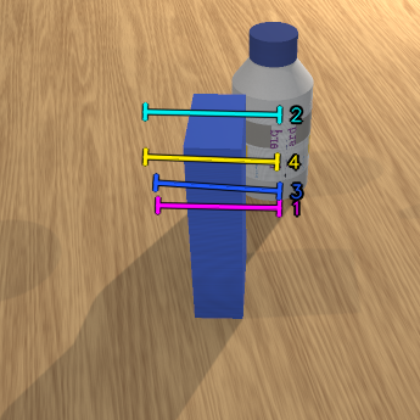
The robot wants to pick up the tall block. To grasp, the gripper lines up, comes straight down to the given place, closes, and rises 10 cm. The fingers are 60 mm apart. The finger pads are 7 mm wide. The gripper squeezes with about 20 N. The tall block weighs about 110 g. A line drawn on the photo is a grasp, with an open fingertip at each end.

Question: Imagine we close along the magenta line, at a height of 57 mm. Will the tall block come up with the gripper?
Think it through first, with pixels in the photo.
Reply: Open fingertips: [157, 205] and [279, 208]
Way in: clear.
The fingers overlap it by 48 mm from their tips.
Width at the pads: 24 mm
Once gripped, the pads press on it head-on.
Weight: about 110 g
Center of mass: [219, 210], 3 mm horizontally from the middle of where it's gripped
The pads can hold that.
Answer: Yes.
